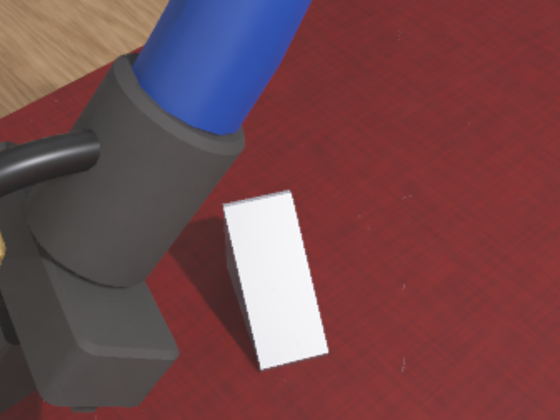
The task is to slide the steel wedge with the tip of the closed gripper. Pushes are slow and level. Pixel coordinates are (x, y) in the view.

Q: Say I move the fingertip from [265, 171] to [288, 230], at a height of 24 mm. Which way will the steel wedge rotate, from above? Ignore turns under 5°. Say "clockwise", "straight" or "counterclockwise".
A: clockwise

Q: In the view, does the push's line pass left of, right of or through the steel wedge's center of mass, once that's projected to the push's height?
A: Right of it

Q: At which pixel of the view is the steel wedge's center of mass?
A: [270, 274]
